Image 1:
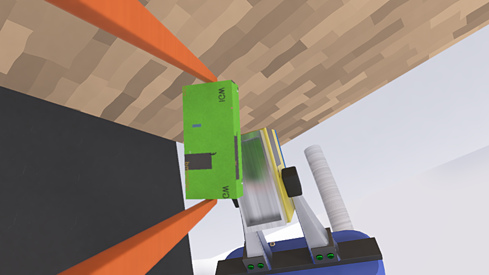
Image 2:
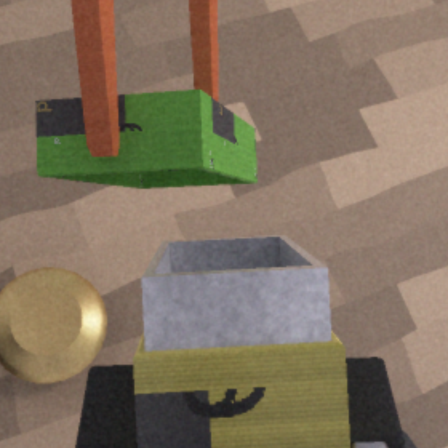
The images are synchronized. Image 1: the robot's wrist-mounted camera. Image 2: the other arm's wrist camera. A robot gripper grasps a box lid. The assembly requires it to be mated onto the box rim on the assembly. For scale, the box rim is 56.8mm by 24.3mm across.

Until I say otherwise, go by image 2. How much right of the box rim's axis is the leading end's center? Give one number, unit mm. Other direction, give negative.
-10.6
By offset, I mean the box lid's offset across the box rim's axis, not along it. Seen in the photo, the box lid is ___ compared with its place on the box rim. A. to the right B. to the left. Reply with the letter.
B
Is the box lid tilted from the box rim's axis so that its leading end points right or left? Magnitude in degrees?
left, 1°
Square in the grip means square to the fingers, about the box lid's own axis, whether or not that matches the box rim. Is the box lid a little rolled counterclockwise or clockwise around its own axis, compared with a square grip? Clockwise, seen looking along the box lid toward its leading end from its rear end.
counterclockwise
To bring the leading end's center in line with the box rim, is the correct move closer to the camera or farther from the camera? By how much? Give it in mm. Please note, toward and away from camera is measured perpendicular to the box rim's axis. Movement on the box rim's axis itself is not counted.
closer, 27.9 mm
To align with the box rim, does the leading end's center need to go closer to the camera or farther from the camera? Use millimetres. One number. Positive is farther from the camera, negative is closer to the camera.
-27.9
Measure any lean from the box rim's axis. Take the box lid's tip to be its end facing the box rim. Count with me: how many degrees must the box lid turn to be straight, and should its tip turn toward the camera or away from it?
4 degrees, away from the camera.
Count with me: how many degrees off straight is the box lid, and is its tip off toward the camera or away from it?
4 degrees, toward the camera.
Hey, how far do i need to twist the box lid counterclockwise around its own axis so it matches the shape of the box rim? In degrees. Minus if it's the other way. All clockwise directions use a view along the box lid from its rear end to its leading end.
12
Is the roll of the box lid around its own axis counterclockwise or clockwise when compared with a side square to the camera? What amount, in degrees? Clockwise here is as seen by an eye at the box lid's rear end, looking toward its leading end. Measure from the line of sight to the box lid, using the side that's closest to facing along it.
clockwise, 14°
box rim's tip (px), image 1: (252, 181)
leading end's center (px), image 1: (217, 141)
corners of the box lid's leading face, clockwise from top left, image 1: (192, 91), (238, 86), (243, 195), (196, 196)
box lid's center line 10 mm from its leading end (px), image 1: (210, 140)
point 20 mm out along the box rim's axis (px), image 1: (244, 187)
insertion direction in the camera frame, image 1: [0.26, 0.00, 0.97]
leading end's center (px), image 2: (165, 180)
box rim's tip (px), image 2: (228, 251)
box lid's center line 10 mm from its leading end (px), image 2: (163, 130)
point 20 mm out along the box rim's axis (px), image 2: (221, 130)
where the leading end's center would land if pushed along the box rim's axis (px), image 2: (168, 241)
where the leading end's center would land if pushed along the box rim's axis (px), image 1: (224, 141)
